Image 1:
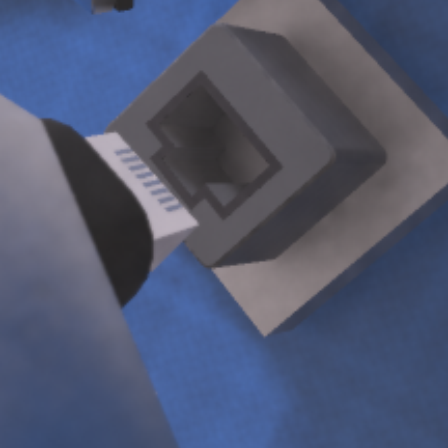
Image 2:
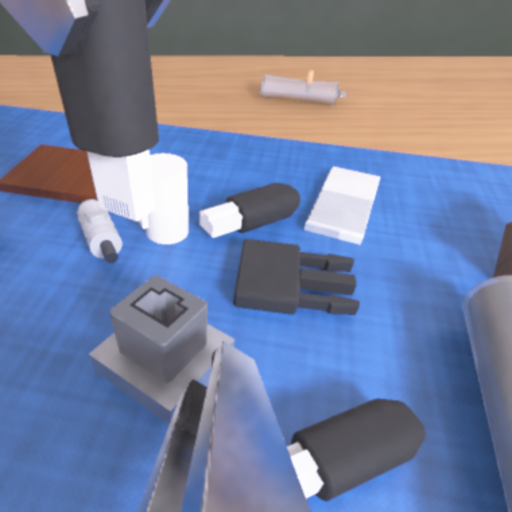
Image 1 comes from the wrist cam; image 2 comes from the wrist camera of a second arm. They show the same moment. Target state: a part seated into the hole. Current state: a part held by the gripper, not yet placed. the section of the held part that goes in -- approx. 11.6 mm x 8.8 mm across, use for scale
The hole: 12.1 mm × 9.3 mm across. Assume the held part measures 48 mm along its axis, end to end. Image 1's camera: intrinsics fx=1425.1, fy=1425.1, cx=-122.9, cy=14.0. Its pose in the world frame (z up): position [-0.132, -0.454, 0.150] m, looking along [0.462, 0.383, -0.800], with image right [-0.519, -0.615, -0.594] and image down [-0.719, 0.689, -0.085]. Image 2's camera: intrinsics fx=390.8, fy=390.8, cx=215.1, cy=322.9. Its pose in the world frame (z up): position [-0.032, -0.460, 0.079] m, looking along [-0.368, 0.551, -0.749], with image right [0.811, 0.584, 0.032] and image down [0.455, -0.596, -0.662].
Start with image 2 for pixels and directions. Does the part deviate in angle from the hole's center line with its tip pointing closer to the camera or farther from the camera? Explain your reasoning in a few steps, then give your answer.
Tip at (127, 209)
30 mm back along its center line: (101, 57)
If it were straight, that would be at (105, 61)
The difference has a component of 4.9 px farther from the camera
At about 1.68 px/mm, that's 4.9 / 1.68 = 2.9 mm
Its tail end leans asin(2.9 / 30) = 6° that way, so its tip points closer to the camera
So: Closer
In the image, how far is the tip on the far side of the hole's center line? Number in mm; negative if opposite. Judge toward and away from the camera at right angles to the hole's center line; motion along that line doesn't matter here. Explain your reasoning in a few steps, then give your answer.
Image 2: tip at (127, 209), hole at (159, 306)
Image 1: tip at (135, 200), hole at (212, 144)
Let g be the gap along the axis, d the offset away from image 2's camera, and s the offset to the right in image 2
s ≈ -4.6 mm
In image 2 it looks 23.5 mm out along the axis: 0.7 g + 0.72 d + 0.02 s = 23.5
In image 1 it looks 5.5 mm across the axis (down is positive): 1.0 d - 0.01 s = 5.5
Solving: g = 28.1 mm, d = 5.5 mm
So: 5.5
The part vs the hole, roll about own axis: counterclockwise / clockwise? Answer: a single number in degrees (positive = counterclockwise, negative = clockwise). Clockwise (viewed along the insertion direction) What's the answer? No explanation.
2
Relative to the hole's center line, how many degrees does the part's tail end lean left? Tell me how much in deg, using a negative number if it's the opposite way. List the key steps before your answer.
Tip at (127, 209)
30 mm back along its center line: (101, 57)
If it were straight, that would be at (105, 61)
The difference has a component of 3.7 px left
At about 5.67 px/mm, that's 3.7 / 5.67 = 0.7 mm
Its tail end leans asin(0.7 / 30) = 1° that way, so its tip points right
So: 1
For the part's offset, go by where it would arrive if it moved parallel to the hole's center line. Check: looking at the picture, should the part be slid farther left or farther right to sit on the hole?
Farther right
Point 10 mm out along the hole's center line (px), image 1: (174, 143)
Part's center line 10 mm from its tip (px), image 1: (87, 213)
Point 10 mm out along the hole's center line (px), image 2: (156, 280)
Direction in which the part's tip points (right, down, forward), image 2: [0.01, 0.73, 0.69]
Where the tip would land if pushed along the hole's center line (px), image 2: (141, 295)
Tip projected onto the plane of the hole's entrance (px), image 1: (250, 195)
